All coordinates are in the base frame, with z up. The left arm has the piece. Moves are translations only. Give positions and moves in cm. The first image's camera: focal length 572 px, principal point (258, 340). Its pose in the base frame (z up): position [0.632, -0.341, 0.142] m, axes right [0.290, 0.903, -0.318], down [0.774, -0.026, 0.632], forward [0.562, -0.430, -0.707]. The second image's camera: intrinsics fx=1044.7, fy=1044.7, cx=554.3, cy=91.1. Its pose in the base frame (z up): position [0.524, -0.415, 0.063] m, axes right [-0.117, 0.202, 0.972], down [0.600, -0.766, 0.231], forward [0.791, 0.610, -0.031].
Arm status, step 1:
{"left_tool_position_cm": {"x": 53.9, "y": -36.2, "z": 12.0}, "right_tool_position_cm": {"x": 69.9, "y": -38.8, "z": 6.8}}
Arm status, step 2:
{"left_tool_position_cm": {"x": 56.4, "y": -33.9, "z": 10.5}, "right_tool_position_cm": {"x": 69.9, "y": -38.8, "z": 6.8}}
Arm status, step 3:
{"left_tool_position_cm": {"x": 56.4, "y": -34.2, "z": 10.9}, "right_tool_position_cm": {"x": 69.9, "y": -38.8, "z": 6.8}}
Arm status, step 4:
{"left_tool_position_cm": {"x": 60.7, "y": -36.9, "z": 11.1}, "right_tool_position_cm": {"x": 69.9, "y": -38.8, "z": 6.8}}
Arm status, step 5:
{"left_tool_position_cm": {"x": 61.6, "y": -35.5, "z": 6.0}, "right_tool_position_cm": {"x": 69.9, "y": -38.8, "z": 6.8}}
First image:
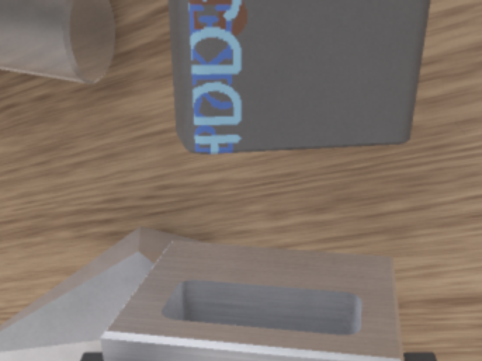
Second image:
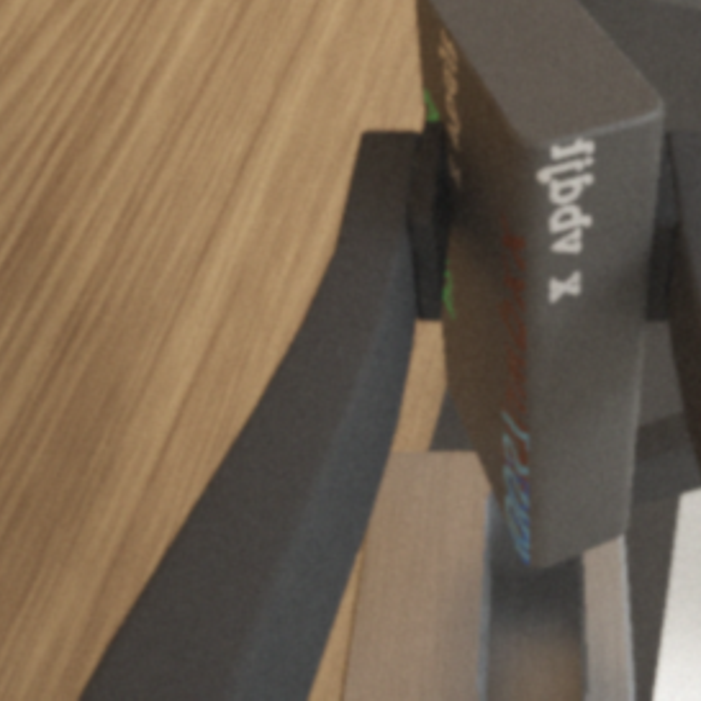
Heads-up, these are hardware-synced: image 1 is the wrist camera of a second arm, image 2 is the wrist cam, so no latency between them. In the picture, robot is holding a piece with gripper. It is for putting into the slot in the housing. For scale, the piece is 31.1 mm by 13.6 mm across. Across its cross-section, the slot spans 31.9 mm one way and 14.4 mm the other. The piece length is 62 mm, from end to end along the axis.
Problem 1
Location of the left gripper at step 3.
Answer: {"x": 56.4, "y": -34.2, "z": 10.9}
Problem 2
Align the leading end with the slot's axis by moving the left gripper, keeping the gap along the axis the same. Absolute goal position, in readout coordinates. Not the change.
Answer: {"x": 61.5, "y": -35.8, "z": 6.1}
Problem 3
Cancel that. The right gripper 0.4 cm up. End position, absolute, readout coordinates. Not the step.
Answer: {"x": 69.9, "y": -38.8, "z": 7.2}
